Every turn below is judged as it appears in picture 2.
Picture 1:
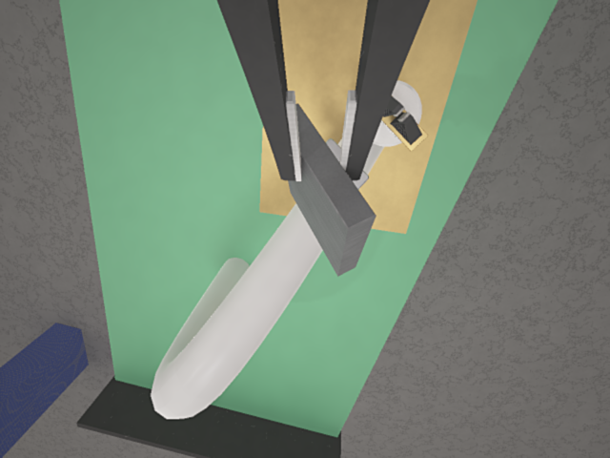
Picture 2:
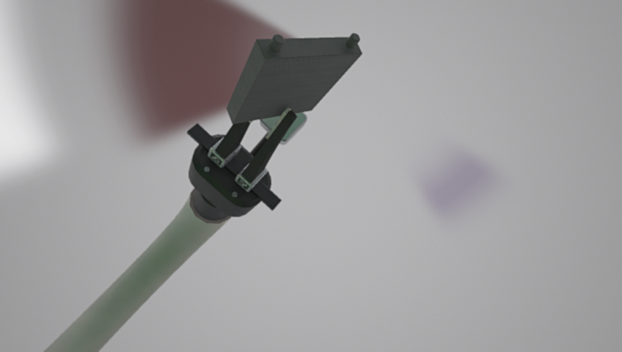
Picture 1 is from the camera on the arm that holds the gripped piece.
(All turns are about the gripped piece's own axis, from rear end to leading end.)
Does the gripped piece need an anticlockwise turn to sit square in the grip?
yes
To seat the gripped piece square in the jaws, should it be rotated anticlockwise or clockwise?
anticlockwise
